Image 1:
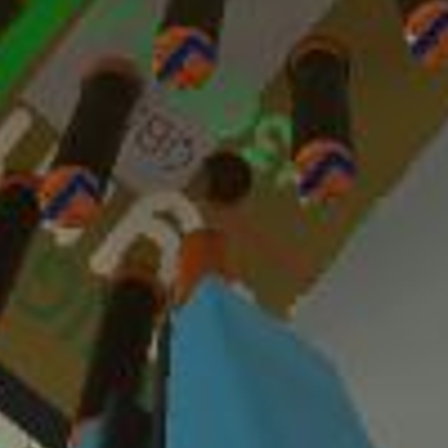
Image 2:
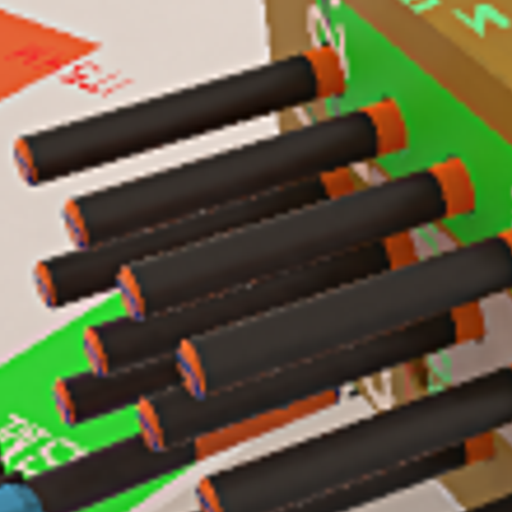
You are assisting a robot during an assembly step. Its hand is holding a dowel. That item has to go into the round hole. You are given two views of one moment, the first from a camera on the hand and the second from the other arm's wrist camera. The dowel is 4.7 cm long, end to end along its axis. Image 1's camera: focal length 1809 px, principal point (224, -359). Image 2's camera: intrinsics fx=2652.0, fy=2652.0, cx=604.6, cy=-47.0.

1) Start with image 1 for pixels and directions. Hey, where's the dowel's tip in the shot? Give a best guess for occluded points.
(204, 253)
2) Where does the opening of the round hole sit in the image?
(225, 180)
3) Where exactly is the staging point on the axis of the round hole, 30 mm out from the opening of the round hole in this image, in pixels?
(212, 299)
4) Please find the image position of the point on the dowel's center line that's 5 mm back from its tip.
(204, 272)
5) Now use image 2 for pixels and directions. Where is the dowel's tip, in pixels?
(333, 379)
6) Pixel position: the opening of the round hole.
(415, 365)
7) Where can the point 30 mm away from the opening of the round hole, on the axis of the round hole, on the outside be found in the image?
(139, 465)
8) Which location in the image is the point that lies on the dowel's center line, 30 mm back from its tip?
(59, 492)
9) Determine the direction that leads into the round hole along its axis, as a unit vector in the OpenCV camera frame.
[0.86, -0.25, 0.44]
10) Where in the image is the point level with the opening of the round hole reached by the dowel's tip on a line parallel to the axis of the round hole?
(397, 356)
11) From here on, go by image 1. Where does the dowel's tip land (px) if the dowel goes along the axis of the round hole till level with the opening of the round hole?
(207, 226)
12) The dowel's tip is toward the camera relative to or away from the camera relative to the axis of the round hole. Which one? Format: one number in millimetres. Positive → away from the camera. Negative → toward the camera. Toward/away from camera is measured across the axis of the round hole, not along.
4.6
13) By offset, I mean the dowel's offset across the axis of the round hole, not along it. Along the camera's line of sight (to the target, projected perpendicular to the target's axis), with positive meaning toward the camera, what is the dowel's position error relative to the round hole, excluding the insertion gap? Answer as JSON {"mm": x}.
{"mm": -4.6}
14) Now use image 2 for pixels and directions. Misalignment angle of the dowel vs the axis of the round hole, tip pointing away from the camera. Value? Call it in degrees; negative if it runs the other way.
1.2
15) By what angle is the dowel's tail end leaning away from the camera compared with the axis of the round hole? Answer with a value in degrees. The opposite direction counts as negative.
-1.2
